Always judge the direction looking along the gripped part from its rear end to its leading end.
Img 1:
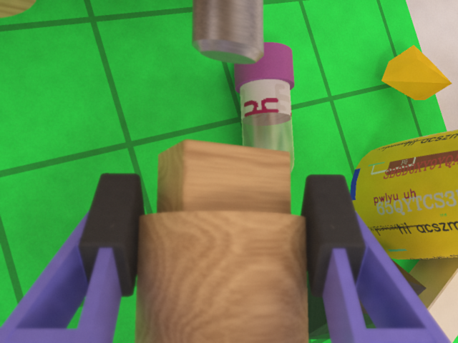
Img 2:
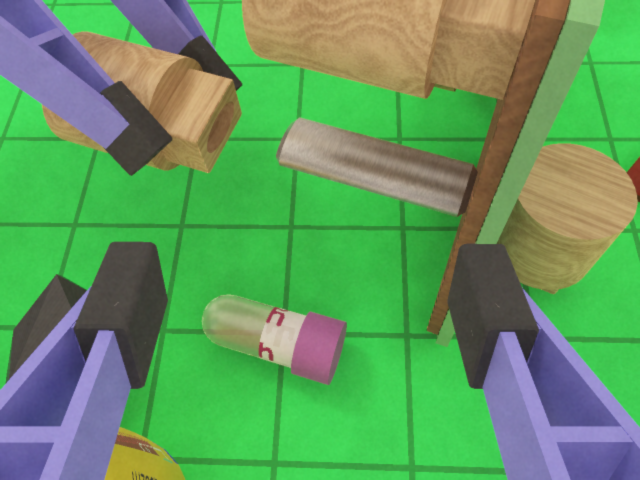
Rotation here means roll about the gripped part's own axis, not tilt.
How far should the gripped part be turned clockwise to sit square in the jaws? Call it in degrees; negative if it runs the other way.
-26
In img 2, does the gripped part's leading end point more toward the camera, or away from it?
toward
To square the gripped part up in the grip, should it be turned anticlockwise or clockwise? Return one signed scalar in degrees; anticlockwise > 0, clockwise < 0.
+26
